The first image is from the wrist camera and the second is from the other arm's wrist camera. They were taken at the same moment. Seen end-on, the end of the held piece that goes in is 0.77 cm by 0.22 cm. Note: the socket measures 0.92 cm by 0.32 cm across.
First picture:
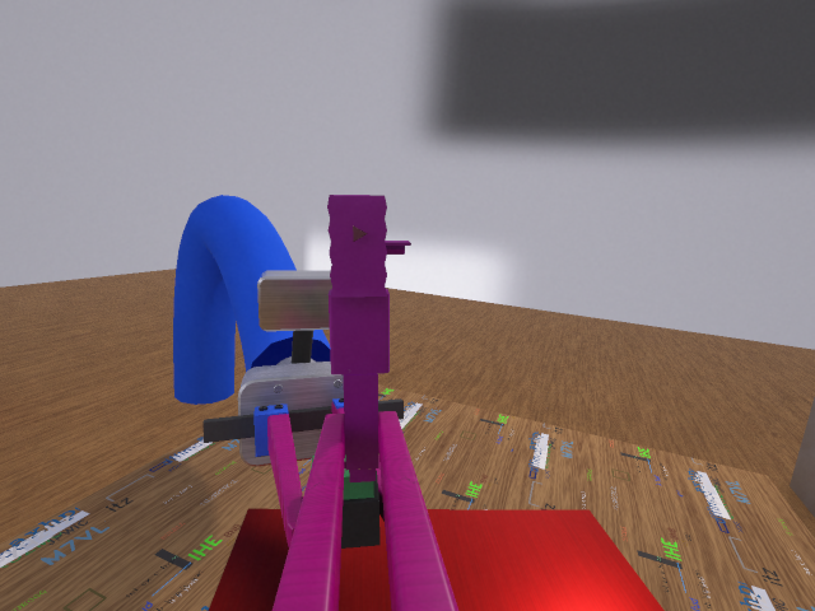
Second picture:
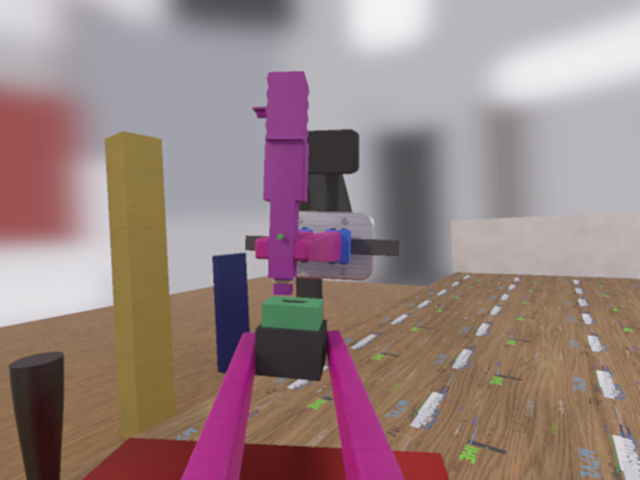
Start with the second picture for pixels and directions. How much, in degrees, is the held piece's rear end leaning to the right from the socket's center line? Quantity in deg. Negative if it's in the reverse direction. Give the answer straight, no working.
0
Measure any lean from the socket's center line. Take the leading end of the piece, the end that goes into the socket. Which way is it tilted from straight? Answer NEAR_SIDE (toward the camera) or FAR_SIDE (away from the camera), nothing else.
NEAR_SIDE
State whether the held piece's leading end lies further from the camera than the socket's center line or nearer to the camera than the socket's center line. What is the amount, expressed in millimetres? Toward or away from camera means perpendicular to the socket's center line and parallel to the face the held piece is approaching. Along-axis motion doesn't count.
9.9 mm further
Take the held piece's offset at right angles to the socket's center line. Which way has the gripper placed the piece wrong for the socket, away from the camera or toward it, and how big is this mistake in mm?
Away from the camera, 9.9 mm.
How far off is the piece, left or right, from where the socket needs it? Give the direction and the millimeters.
4.4 mm left
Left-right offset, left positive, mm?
4.4 mm
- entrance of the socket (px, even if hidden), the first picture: (342, 464)
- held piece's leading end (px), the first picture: (362, 479)
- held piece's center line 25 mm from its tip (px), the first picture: (361, 403)
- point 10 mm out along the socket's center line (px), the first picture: (340, 436)
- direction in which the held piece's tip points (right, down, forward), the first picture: [-0.01, 0.97, 0.24]
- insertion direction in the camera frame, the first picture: [0.01, 0.98, 0.20]
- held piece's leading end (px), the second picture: (282, 294)
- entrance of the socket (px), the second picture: (294, 301)
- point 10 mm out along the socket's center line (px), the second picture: (295, 273)
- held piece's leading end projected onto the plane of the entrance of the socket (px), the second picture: (282, 295)
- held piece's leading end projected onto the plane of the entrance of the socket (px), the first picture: (362, 480)
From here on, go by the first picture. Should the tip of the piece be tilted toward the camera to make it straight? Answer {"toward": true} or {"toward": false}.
{"toward": true}
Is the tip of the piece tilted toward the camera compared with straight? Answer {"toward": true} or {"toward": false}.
{"toward": false}
